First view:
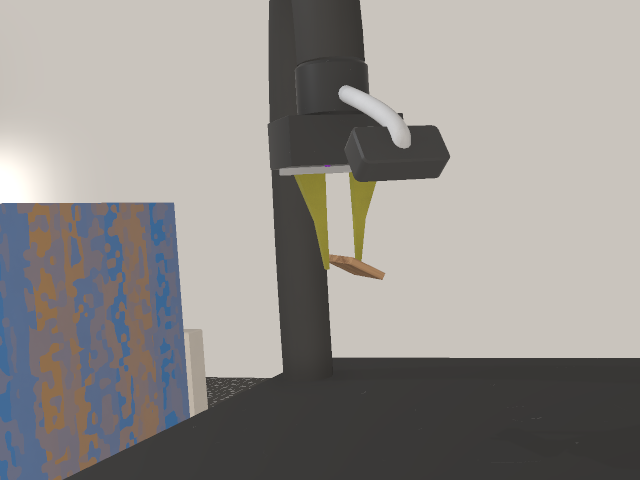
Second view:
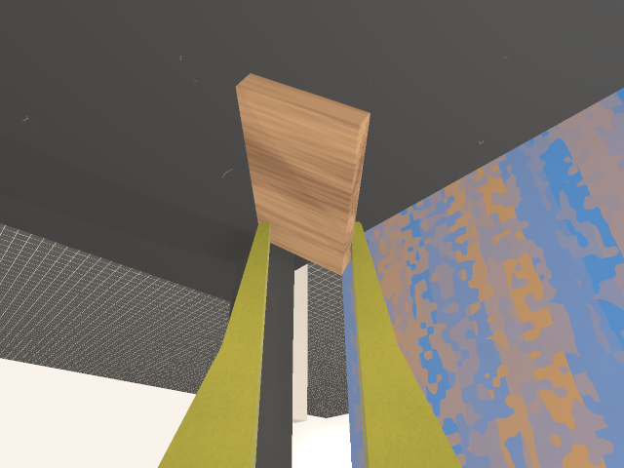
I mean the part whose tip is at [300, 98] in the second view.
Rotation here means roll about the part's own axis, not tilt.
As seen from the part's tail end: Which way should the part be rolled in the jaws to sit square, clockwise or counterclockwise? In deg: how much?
clockwise, 29 deg
